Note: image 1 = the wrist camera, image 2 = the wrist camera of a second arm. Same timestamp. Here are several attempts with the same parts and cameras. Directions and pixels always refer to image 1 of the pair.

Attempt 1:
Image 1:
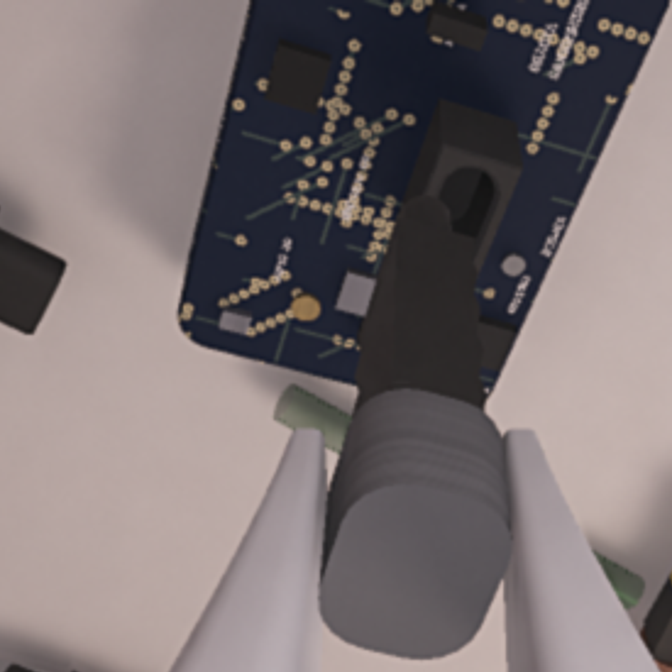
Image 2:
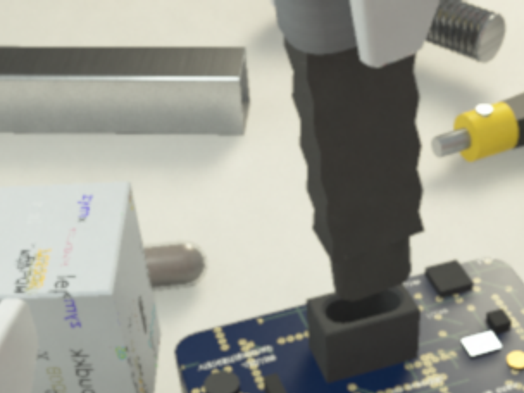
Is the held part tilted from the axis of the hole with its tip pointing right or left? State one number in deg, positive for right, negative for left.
1
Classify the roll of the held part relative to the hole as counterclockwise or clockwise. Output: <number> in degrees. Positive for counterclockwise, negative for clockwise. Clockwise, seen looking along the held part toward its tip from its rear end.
1
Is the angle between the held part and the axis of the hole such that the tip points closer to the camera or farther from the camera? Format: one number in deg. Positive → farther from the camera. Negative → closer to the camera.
7
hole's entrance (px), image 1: (458, 220)
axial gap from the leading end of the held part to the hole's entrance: 12 mm

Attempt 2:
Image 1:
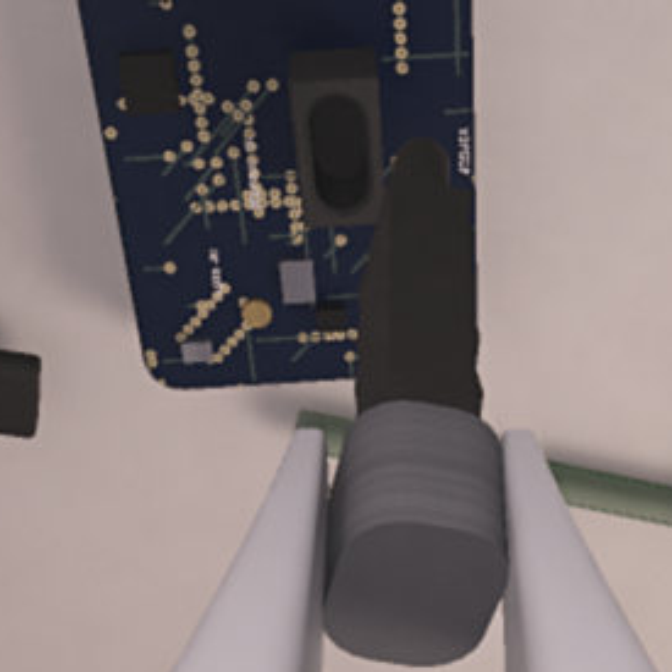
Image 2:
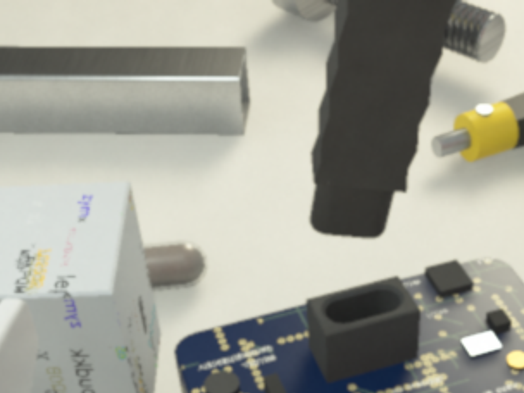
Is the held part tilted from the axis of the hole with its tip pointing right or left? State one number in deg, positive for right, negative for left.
4
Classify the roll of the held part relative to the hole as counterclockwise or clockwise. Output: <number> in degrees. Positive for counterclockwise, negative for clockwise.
-16
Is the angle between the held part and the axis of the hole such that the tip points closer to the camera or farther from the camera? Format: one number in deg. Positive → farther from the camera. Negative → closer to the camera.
-10
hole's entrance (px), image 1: (339, 156)
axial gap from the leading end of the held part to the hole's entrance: 13 mm

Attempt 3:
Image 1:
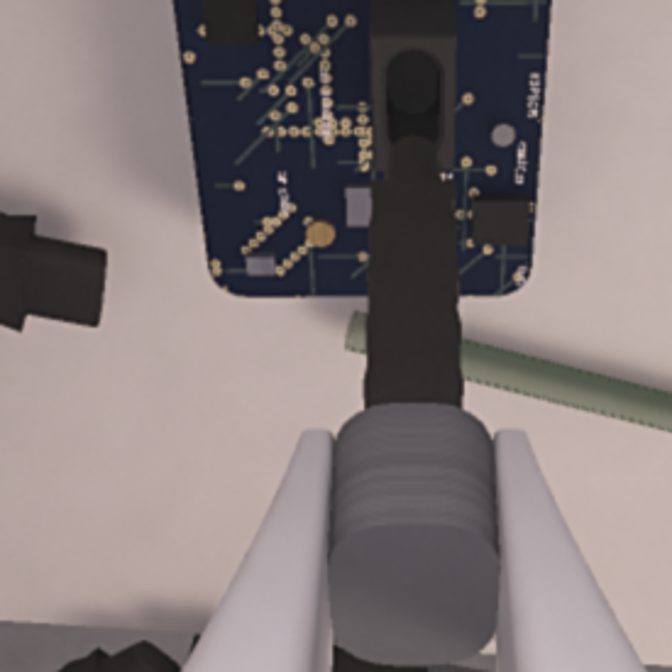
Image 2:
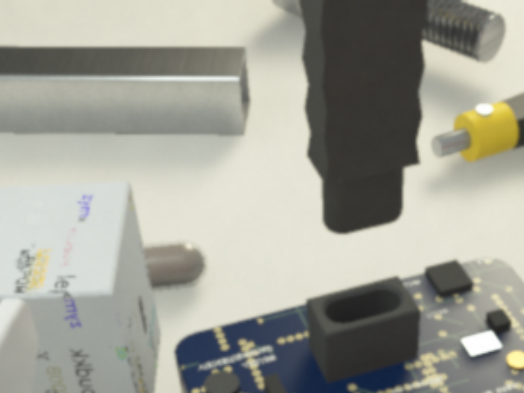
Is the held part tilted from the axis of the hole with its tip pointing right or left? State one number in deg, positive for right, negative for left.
0
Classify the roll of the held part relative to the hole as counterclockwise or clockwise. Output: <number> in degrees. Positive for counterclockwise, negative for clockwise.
0
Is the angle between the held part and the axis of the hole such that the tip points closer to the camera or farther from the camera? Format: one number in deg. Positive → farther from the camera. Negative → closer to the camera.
0
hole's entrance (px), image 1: (412, 106)
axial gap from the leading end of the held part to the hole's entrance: 22 mm
